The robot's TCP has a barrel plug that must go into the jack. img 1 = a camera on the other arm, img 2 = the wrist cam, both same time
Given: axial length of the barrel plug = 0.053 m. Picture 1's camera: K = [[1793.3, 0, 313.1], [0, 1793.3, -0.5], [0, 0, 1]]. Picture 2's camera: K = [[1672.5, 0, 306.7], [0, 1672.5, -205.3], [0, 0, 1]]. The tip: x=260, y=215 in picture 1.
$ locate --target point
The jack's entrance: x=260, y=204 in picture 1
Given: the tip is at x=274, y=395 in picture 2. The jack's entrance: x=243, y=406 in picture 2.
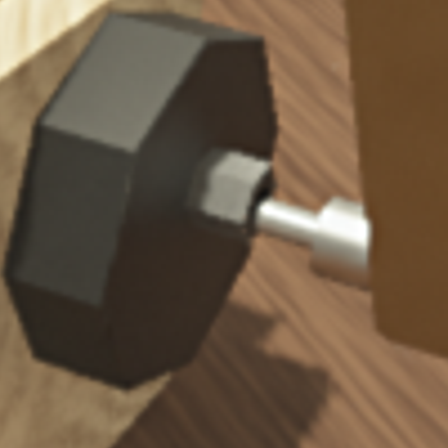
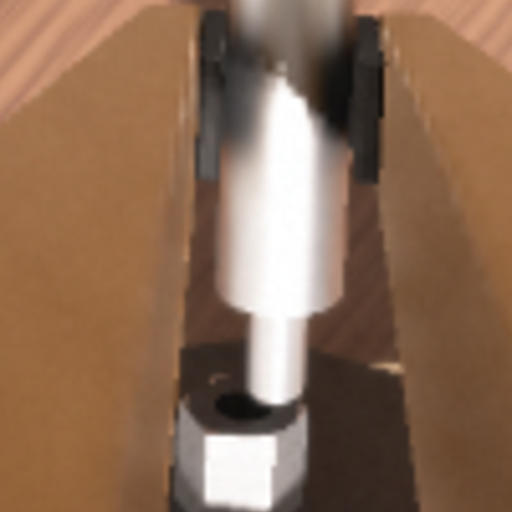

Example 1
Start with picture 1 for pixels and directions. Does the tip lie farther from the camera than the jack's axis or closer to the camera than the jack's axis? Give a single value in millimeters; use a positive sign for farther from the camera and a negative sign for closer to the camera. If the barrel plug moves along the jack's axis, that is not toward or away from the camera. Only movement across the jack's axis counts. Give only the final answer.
-2.5
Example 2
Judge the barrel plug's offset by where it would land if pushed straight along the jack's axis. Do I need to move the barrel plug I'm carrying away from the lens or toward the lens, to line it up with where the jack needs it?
I need to move it away from the lens.
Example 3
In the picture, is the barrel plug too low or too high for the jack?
It's too low in the picture.
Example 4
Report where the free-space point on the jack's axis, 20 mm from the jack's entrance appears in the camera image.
x=379, y=239
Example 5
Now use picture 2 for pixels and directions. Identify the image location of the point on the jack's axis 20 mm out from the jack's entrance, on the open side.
x=255, y=213
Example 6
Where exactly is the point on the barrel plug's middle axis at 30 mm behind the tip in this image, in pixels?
x=287, y=98
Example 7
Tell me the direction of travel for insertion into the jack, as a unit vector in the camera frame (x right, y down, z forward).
[-0.06, 0.98, 0.17]
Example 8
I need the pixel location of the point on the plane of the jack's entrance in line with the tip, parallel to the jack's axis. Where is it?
x=273, y=408
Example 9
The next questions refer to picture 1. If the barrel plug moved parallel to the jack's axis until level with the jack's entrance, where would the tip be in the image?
x=252, y=212
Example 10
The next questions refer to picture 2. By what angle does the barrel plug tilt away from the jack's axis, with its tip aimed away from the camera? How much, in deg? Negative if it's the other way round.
-2
